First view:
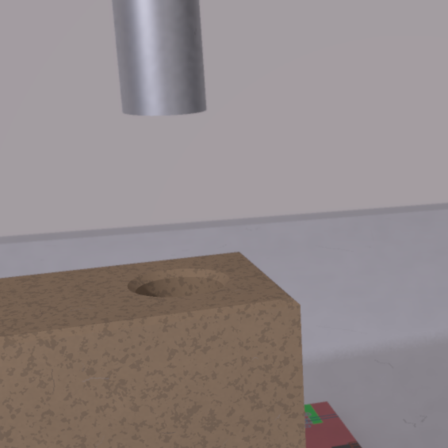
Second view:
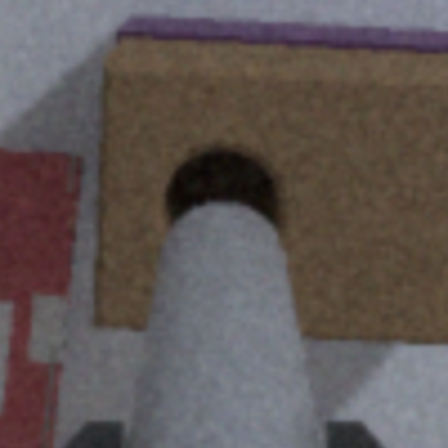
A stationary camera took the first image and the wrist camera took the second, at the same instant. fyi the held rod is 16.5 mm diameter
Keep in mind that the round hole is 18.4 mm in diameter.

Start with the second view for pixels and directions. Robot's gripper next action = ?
It's lined up and straight, so push it straight in.
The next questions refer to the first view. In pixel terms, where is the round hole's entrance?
(179, 282)
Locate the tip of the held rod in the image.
(164, 110)
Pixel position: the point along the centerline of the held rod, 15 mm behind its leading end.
(158, 33)
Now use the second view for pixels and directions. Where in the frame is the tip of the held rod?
(222, 264)
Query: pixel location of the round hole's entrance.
(221, 208)
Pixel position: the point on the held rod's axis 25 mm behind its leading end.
(222, 317)
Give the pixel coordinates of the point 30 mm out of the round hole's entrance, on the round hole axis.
(220, 253)
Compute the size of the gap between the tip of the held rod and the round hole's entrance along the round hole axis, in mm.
36
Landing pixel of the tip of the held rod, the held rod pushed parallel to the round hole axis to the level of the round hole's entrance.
(222, 208)
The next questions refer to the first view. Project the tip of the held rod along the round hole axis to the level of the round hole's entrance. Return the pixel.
(178, 282)
